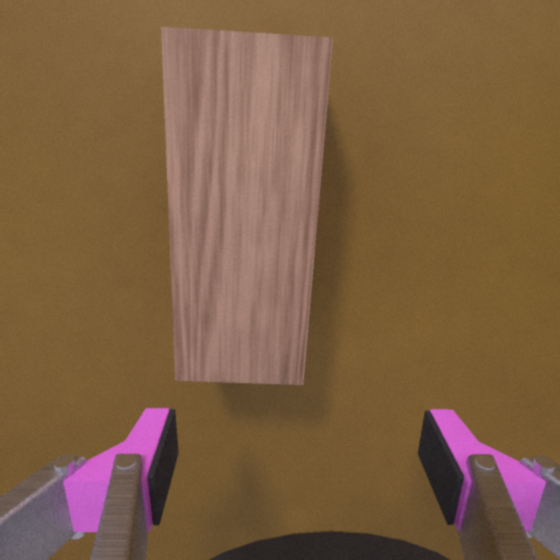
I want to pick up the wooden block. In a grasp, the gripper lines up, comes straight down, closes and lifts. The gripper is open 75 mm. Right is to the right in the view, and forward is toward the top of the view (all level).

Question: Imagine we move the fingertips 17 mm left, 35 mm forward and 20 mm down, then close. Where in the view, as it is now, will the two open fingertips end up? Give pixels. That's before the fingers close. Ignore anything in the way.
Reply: (127, 299) and (361, 302)

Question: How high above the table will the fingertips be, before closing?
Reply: 54 mm

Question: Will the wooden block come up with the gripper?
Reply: No

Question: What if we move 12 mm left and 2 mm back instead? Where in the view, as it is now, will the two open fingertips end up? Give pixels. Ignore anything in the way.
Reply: (139, 437) and (381, 438)
